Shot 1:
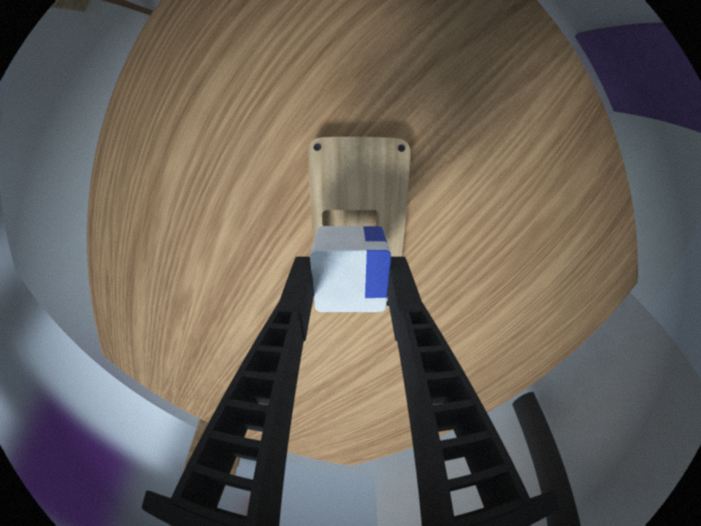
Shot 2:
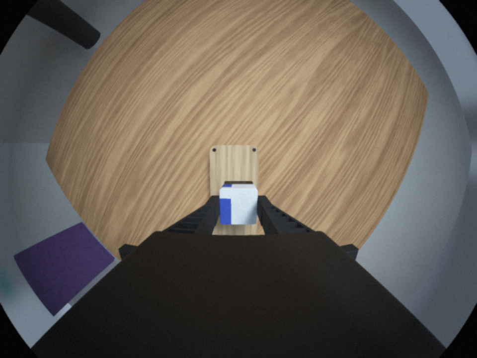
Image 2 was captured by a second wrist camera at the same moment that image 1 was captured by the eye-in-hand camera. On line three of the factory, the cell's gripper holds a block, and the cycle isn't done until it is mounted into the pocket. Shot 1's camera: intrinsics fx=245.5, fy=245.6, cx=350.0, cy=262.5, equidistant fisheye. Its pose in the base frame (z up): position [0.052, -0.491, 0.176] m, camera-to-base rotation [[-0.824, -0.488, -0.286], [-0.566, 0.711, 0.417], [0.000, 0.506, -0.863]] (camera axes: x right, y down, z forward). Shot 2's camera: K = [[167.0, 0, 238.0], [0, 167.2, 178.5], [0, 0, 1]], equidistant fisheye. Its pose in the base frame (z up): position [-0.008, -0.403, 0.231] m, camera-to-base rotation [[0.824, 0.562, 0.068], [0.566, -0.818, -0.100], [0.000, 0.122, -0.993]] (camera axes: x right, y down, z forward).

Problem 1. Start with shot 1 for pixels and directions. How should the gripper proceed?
It's lined up and straight, so guide it straight in.
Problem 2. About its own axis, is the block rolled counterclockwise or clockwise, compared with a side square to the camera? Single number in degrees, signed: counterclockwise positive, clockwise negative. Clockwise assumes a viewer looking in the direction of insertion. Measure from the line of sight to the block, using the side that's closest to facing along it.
-0.6
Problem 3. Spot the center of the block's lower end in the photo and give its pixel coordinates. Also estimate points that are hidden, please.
(350, 255)
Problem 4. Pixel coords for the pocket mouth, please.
(350, 236)
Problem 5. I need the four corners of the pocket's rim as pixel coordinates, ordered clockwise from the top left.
(321, 210), (379, 210), (376, 260), (324, 260)
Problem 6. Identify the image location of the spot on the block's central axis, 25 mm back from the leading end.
(350, 282)
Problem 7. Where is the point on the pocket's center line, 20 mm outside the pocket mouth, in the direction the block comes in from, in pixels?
(350, 251)
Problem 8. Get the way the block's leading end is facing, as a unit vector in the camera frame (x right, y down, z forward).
[-0.01, -0.51, 0.86]
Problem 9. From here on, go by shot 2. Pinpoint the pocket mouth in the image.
(238, 195)
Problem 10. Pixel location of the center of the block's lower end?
(238, 200)
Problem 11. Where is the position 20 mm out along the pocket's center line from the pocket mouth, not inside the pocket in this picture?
(238, 199)
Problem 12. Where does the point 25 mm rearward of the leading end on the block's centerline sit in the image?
(238, 206)
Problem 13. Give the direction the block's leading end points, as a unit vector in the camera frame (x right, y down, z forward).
[0.01, -0.12, 0.99]
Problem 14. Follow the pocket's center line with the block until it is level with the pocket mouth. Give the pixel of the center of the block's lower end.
(238, 195)
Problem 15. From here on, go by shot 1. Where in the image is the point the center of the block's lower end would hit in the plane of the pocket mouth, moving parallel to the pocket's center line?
(350, 236)
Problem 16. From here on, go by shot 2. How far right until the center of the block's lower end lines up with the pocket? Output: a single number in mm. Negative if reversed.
-0.1
